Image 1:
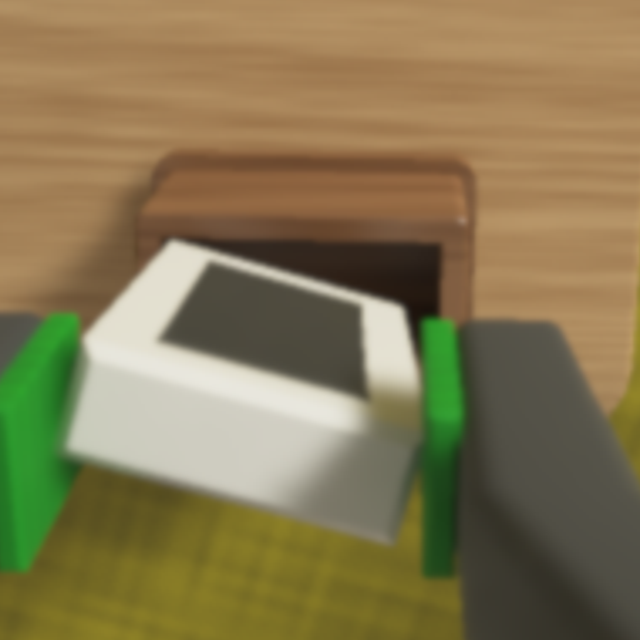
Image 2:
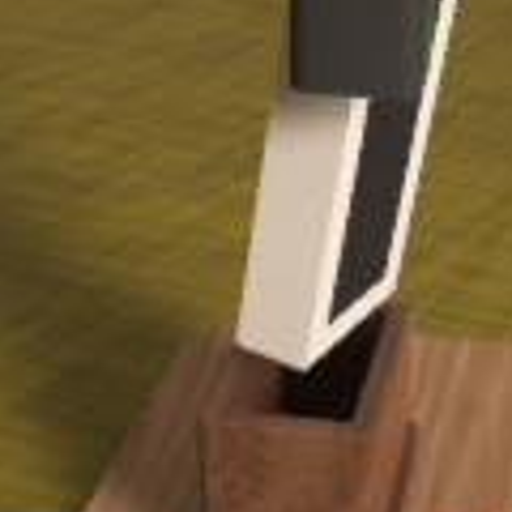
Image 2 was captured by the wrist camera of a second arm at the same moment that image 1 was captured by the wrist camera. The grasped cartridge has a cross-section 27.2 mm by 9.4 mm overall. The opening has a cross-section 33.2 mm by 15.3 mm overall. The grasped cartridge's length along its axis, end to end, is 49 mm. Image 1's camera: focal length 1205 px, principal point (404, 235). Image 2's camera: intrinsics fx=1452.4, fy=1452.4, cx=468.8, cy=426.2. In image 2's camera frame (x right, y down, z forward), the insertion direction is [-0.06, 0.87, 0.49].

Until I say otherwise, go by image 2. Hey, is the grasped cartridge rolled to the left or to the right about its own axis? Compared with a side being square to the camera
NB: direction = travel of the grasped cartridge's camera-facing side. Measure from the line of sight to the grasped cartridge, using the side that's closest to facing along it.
Left
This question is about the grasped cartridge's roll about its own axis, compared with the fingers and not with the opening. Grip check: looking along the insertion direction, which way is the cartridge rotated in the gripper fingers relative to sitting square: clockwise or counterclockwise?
Clockwise
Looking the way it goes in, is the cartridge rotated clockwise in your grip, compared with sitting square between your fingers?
Yes
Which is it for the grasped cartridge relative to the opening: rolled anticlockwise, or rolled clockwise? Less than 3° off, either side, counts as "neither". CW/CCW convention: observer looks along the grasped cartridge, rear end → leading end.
Clockwise
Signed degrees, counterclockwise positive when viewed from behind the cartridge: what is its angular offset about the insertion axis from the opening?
-16
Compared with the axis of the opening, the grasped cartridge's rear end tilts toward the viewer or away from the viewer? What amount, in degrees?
4° toward
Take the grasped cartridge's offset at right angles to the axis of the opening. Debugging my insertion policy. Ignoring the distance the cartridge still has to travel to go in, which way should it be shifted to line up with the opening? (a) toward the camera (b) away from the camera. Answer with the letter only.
a
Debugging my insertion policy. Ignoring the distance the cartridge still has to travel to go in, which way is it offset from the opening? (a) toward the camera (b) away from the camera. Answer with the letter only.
b
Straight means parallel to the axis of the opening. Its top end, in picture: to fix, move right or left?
left
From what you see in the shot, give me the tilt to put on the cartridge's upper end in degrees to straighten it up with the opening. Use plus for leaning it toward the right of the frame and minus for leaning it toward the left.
-8°
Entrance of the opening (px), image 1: (302, 301)
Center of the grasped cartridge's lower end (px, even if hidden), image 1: (276, 311)
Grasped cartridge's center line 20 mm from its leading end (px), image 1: (265, 353)
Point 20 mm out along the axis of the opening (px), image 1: (285, 369)
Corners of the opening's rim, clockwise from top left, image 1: (159, 237), (443, 242), (439, 362), (165, 358)
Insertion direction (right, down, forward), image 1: [0.00, -0.30, 0.95]
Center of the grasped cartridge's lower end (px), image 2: (317, 322)
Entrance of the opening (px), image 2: (313, 356)
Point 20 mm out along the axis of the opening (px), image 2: (315, 210)
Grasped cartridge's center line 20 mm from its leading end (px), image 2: (343, 182)
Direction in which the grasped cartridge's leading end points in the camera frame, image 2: [-0.21, 0.82, 0.53]
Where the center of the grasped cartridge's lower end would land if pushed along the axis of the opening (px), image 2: (317, 347)
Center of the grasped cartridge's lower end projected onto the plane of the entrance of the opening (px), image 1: (280, 300)
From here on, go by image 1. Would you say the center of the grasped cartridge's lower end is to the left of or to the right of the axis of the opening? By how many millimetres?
3 mm left
